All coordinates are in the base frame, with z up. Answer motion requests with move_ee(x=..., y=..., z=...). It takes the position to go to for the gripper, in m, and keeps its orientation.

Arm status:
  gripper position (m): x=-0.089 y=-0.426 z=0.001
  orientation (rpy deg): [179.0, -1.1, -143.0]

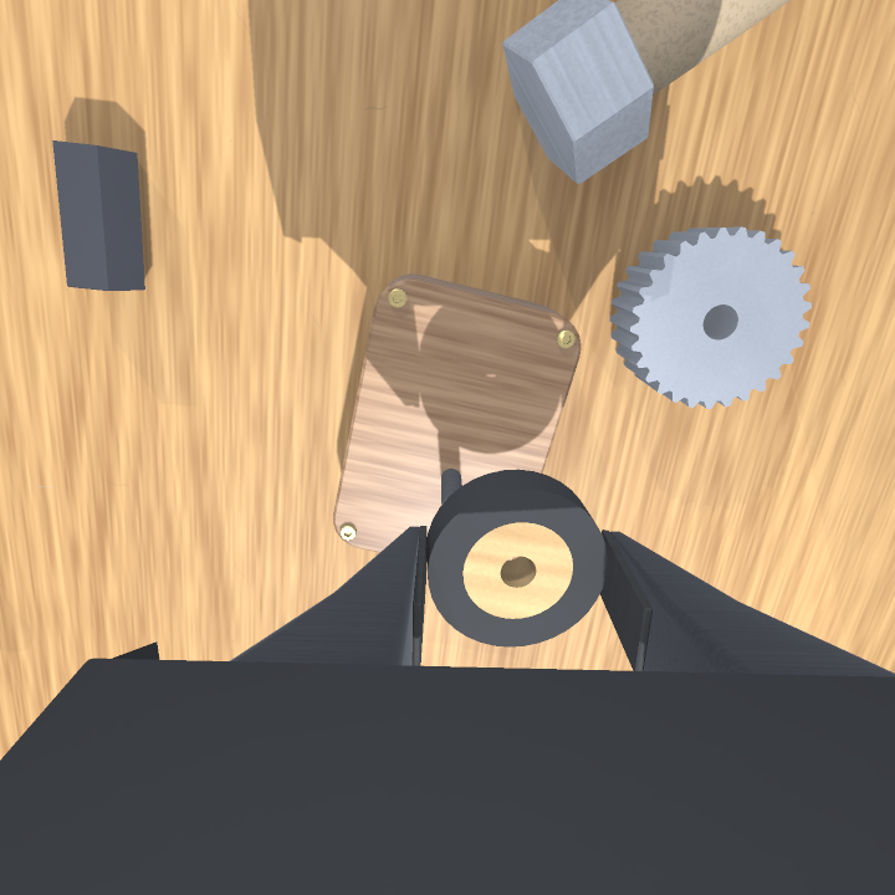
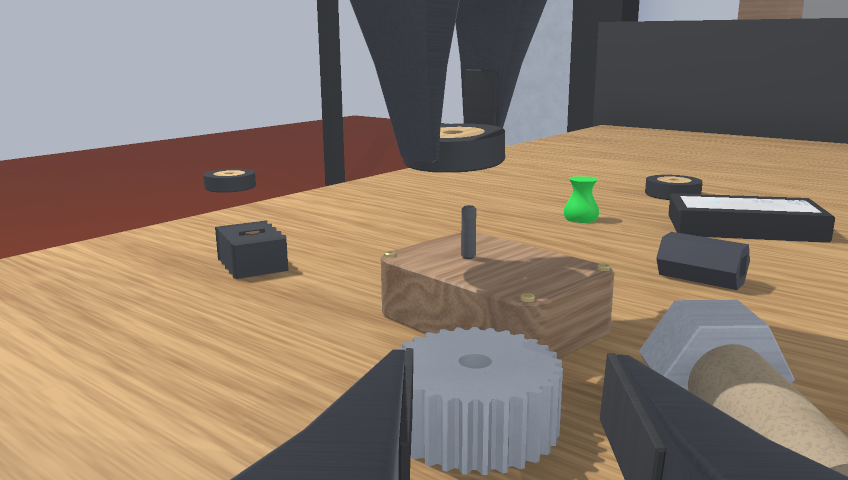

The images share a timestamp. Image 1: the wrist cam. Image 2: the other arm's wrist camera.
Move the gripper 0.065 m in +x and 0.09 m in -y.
move_ee(x=-0.024, y=-0.516, z=0.001)

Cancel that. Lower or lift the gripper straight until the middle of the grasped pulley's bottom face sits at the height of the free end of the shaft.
move_ee(x=-0.089, y=-0.426, z=-0.018)
